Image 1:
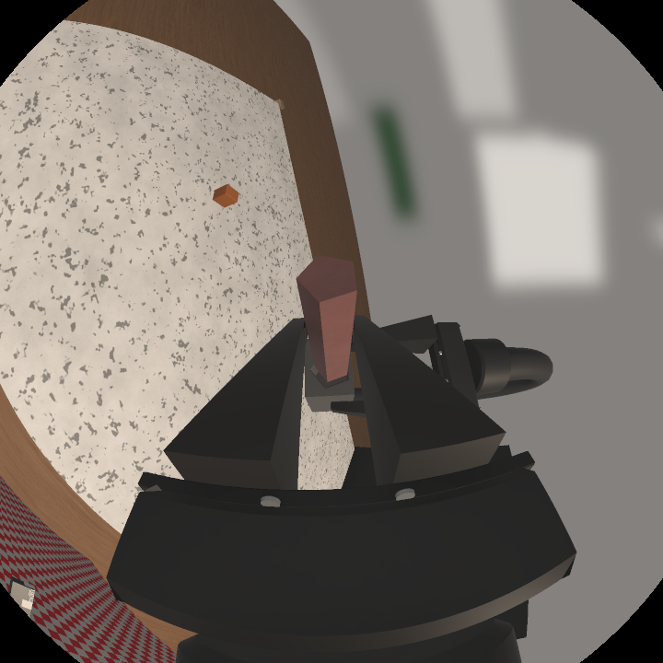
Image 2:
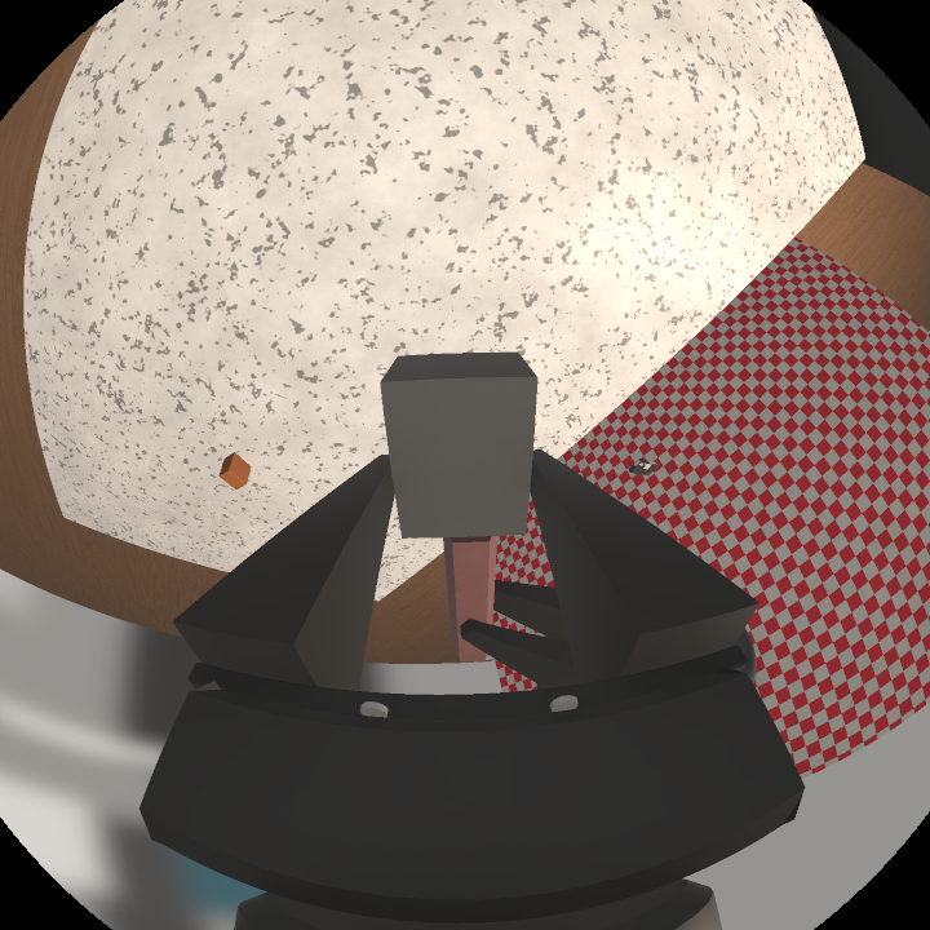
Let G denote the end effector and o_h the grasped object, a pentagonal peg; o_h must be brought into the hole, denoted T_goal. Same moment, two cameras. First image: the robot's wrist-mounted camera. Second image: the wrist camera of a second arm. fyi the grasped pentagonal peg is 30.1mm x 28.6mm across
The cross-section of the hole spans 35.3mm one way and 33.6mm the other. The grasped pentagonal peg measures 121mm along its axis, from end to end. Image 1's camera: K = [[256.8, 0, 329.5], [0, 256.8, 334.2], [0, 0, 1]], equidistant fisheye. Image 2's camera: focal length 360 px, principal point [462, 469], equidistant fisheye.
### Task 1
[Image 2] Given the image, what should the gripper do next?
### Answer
It's lined up and straight, so guide it straight in.
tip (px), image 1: [332, 365]
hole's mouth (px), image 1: [330, 369]
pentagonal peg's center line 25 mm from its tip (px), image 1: [331, 355]
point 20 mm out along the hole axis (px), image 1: [330, 361]
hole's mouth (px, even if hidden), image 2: [469, 511]
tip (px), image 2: [470, 525]
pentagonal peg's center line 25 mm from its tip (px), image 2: [470, 559]
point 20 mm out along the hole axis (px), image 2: [469, 540]
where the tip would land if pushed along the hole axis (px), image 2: [469, 512]
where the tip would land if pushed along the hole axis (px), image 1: [332, 369]
